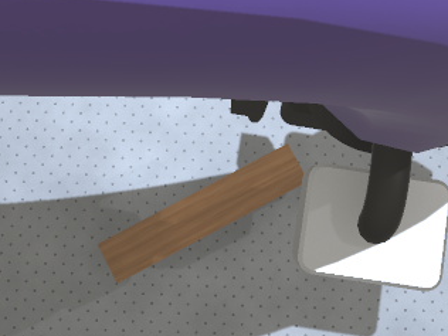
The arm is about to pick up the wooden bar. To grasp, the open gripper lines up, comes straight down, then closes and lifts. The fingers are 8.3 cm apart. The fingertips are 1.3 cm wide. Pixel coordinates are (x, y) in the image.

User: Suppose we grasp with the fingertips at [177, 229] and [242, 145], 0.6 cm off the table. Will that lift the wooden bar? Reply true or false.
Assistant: false
